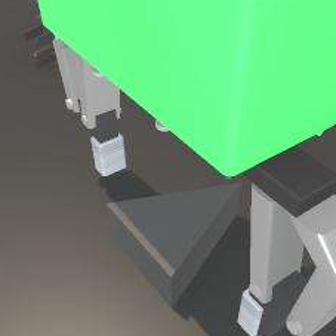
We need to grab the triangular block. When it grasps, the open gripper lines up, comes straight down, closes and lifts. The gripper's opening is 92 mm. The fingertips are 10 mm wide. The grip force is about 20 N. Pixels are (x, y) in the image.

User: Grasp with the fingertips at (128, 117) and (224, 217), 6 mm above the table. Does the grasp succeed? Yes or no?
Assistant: No
